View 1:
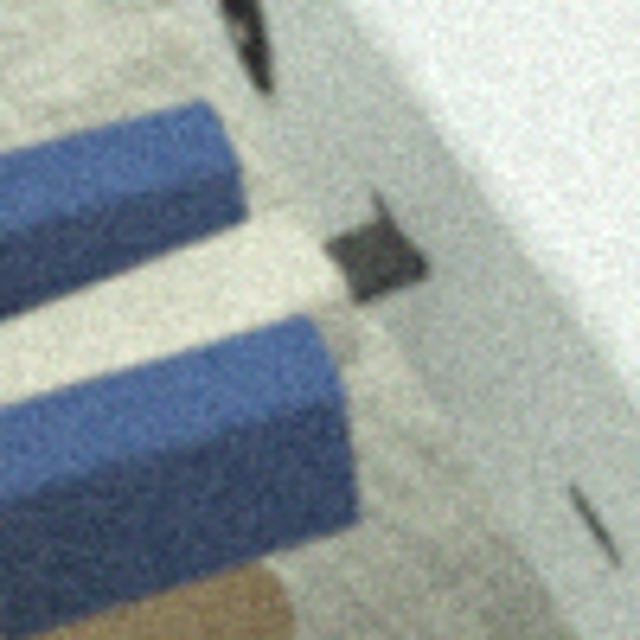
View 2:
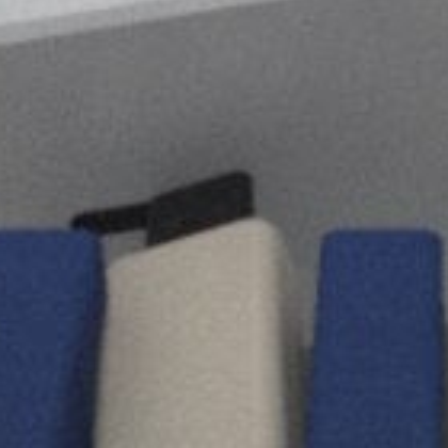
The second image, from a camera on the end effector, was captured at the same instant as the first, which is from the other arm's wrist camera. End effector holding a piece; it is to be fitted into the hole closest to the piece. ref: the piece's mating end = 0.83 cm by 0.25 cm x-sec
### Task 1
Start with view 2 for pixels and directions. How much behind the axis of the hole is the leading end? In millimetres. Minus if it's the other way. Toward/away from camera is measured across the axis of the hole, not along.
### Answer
-4.0
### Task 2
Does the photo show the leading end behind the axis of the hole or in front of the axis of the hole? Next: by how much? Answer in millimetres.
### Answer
in front, 4.0 mm
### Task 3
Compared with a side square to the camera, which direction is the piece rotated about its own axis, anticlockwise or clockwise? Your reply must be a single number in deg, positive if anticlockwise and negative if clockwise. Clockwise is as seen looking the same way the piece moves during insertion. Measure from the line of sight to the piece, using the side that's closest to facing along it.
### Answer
+19
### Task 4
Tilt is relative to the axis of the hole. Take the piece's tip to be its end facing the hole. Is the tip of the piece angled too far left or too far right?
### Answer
Too far left
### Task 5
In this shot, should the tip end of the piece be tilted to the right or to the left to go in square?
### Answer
It should be tilted to the right.
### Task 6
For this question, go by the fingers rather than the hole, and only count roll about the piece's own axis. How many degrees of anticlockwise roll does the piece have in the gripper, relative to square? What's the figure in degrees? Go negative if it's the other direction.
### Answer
+16
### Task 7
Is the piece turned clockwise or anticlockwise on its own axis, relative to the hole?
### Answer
anticlockwise
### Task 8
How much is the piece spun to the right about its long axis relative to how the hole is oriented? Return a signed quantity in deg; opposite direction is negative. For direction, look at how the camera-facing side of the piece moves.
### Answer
-6
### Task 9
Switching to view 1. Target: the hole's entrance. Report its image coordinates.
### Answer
[389, 220]
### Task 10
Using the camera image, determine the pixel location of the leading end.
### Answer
[409, 244]
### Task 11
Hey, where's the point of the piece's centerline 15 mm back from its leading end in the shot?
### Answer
[222, 325]
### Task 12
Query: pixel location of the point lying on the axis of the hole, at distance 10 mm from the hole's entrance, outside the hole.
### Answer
[263, 260]
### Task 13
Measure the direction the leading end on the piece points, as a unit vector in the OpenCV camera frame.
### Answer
[0.82, -0.38, 0.42]
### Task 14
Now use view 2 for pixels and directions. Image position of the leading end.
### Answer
[200, 191]
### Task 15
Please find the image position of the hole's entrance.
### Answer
[124, 219]
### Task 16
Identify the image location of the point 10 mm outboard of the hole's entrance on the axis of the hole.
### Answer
[106, 335]
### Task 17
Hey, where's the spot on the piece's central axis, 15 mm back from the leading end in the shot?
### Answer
[200, 374]
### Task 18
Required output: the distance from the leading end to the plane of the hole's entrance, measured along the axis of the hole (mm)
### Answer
0.5 mm
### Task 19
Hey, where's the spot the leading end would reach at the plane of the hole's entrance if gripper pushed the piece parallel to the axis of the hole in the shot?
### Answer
[200, 186]
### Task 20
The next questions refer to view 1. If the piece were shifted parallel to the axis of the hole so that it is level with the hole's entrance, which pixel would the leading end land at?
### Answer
[415, 242]
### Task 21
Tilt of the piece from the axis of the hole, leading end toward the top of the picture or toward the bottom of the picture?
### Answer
up
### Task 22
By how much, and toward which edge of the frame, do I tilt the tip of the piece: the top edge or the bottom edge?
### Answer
5° toward the bottom edge
